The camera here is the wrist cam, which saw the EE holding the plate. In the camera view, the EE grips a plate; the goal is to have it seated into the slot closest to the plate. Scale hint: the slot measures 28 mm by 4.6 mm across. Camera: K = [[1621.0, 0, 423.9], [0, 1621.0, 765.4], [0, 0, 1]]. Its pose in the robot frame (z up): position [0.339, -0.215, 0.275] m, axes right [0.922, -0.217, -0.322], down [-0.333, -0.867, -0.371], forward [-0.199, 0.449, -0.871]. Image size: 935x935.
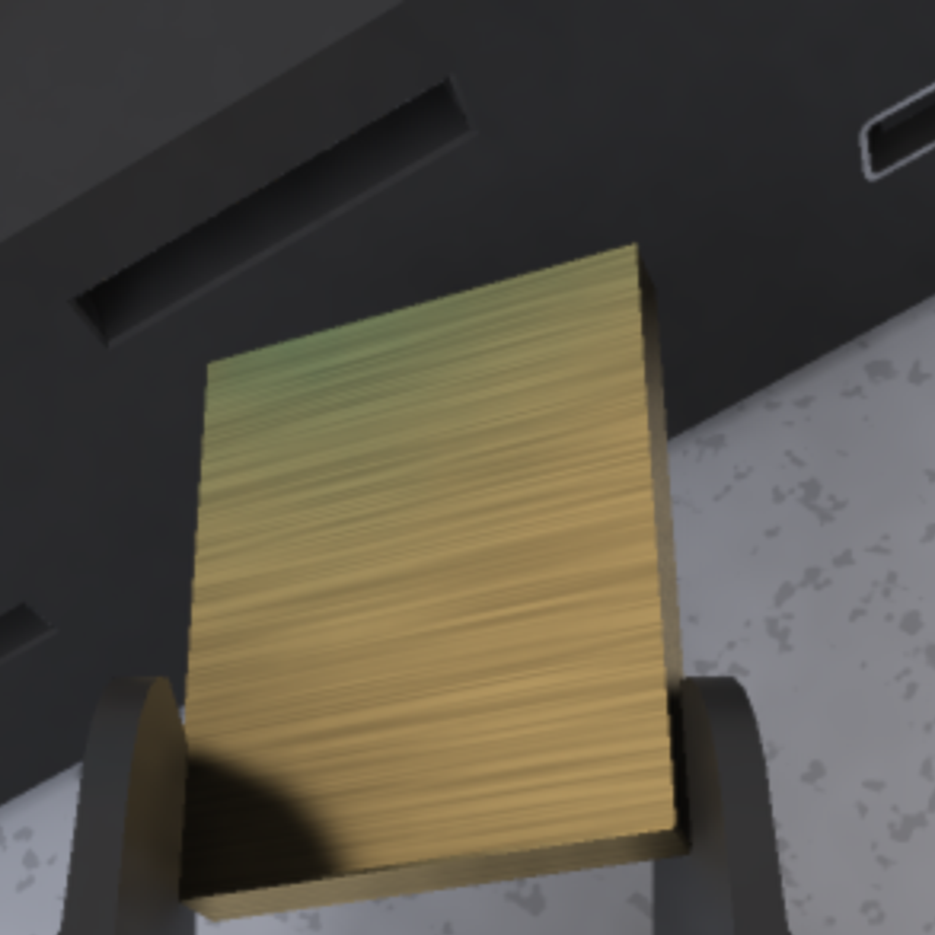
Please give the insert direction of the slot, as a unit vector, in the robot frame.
[-0.16, 0.99, 0.00]

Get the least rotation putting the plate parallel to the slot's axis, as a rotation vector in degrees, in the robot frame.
[1, 0, 22]

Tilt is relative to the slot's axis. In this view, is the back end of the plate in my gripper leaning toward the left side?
Yes

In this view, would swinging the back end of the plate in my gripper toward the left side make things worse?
Yes

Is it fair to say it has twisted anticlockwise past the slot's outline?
Yes

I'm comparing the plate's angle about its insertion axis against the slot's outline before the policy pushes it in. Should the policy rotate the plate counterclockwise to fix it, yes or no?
No.

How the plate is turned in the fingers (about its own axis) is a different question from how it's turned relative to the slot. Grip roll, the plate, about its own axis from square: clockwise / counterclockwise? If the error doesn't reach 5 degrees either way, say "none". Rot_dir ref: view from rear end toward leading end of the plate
counterclockwise
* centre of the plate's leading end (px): [424, 325]
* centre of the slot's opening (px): [274, 217]
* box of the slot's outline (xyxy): [74, 80, 472, 345]
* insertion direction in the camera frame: [-0.36, -0.80, 0.47]
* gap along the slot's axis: 14.8 mm
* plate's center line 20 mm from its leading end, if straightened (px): [556, 572]
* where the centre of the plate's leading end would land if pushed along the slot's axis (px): [343, 171]
